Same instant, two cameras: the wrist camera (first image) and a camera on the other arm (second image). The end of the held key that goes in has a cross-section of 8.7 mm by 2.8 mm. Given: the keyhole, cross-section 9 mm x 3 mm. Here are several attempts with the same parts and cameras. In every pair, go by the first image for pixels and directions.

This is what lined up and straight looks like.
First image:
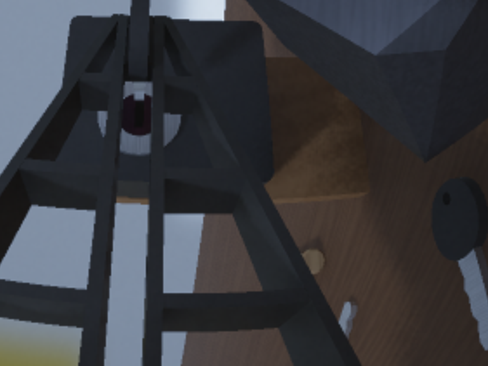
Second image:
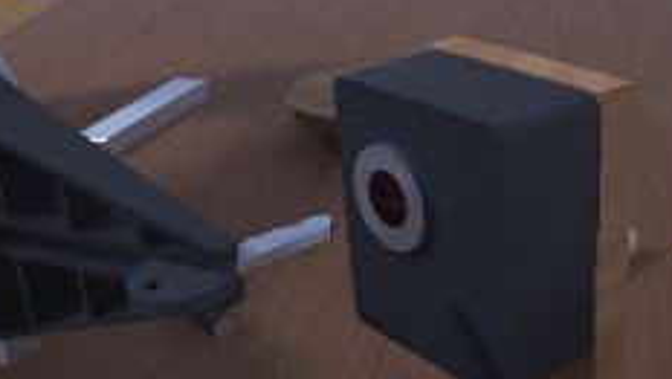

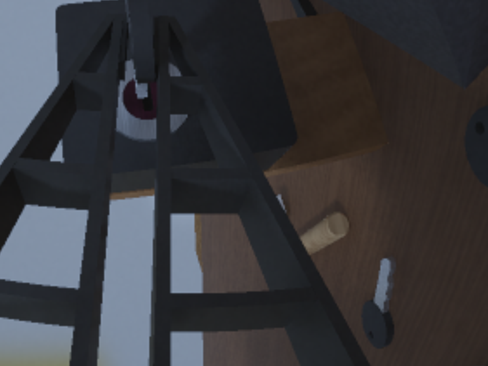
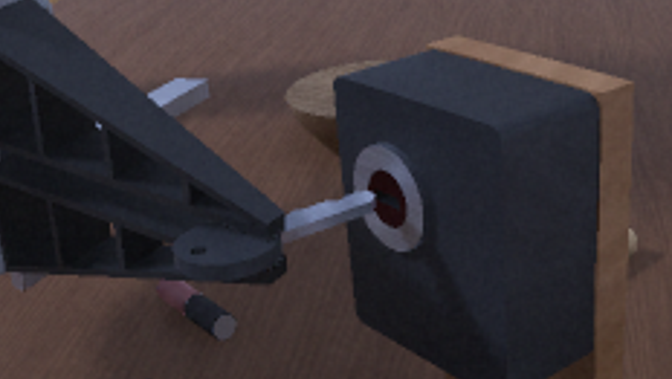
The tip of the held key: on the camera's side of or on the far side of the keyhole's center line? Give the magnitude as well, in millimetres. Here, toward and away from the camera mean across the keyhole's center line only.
Camera's side, 0.4 mm

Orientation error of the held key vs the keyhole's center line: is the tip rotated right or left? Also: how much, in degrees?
Right, 1 degree

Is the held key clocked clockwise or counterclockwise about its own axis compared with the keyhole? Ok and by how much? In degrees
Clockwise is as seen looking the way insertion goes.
0 degrees
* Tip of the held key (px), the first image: [141, 92]

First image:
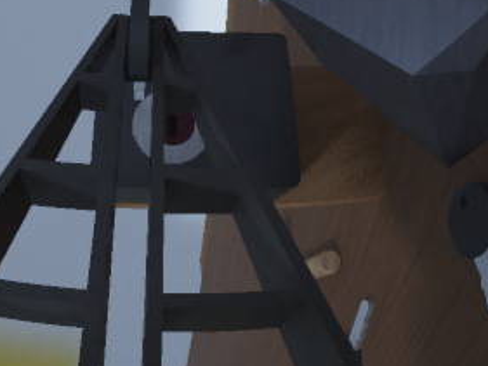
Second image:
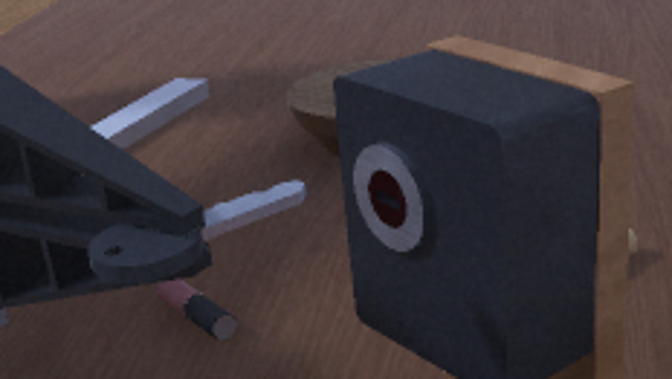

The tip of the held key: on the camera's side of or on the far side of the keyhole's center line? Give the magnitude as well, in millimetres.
0.0 mm

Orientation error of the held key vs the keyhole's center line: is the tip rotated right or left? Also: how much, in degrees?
0 degrees

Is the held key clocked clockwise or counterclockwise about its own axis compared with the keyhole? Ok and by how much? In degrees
0 degrees
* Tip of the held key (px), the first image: [139, 94]

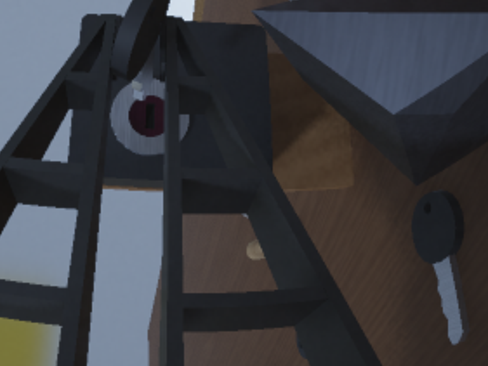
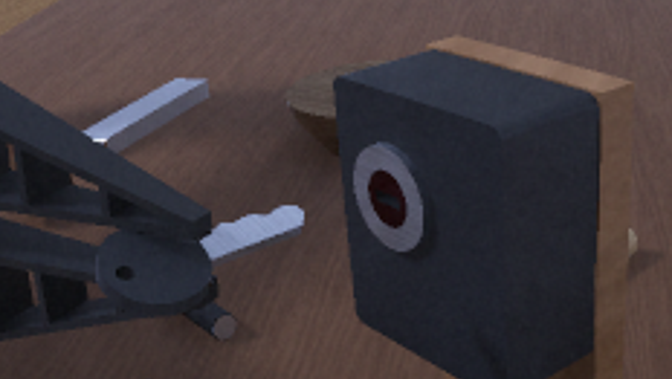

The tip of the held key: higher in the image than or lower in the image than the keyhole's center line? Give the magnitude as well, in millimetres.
Higher, 0.5 mm

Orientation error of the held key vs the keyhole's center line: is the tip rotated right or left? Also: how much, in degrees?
Right, 4 degrees

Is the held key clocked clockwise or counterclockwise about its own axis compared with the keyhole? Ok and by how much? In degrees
Clockwise, 23 degrees
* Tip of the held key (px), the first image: [141, 94]
